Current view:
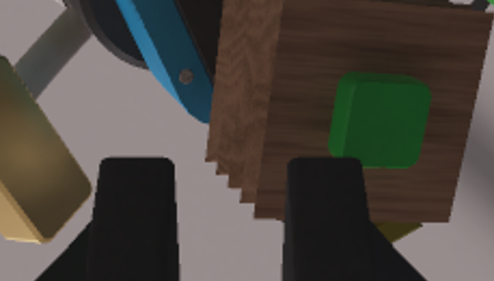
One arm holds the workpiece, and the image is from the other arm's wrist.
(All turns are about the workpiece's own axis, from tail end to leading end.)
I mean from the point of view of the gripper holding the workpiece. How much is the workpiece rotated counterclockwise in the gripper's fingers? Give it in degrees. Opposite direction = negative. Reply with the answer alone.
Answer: 32
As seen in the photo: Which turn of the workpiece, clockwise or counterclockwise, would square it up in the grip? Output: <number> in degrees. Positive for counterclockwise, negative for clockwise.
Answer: 32
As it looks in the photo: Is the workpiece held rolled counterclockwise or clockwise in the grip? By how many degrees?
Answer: clockwise, 32°
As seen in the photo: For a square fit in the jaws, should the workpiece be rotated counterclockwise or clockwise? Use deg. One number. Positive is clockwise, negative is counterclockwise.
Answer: -32
